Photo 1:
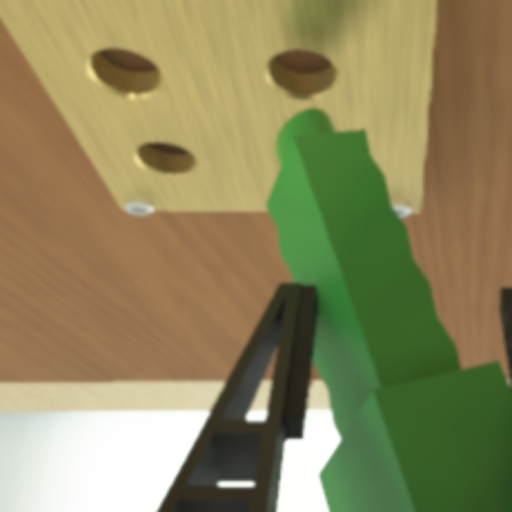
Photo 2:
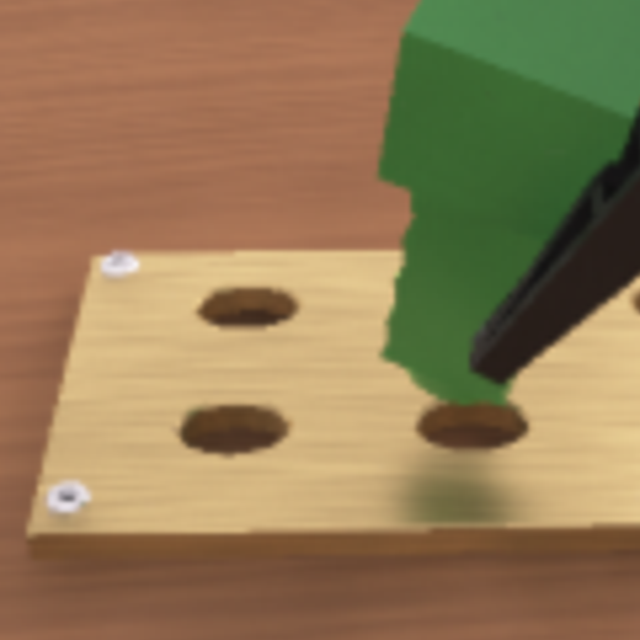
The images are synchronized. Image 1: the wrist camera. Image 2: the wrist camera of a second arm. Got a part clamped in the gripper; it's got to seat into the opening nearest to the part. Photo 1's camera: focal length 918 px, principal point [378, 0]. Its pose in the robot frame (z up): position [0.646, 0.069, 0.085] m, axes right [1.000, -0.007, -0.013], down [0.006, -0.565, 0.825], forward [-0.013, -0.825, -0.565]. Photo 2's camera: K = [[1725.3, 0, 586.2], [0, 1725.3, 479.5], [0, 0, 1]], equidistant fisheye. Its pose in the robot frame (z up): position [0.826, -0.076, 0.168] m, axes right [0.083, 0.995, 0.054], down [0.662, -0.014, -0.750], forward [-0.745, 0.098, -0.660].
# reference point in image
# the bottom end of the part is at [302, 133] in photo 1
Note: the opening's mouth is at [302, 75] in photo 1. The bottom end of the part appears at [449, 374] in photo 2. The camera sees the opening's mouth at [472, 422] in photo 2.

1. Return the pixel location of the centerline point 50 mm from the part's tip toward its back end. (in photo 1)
[408, 429]
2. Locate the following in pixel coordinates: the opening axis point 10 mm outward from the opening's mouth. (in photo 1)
[298, 128]
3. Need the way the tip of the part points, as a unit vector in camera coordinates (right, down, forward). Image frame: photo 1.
[-0.34, -0.70, 0.63]
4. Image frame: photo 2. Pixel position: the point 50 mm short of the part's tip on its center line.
[508, 156]
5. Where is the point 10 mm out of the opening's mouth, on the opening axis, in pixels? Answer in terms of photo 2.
[473, 368]
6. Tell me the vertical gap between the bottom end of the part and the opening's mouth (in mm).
9 mm
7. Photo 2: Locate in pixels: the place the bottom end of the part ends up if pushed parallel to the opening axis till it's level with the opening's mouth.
[449, 424]
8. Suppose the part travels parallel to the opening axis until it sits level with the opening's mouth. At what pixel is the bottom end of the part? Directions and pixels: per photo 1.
[305, 85]
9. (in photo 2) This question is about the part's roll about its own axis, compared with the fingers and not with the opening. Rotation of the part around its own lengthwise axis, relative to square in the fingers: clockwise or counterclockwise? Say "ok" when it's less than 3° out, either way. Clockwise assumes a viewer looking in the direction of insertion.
Clockwise
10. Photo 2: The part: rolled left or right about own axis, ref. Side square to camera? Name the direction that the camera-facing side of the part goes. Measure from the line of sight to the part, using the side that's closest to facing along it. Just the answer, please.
Left
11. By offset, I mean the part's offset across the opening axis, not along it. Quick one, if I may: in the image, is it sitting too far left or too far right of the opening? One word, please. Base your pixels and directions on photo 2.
left
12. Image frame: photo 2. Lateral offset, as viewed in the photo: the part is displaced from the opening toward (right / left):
Left
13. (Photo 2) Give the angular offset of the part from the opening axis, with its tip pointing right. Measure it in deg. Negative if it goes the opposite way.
-8
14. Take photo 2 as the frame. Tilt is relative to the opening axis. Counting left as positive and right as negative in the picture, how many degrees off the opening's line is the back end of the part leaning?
-8°
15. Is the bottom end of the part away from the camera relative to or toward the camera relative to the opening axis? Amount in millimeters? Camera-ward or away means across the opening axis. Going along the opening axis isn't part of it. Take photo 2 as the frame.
0 mm
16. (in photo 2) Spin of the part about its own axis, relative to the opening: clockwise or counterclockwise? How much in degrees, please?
Clockwise, 21°
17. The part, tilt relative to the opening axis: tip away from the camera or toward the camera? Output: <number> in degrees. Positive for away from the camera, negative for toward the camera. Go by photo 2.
20
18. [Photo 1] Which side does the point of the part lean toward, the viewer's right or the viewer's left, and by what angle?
The viewer's left, 20°
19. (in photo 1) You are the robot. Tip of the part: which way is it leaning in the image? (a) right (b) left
b
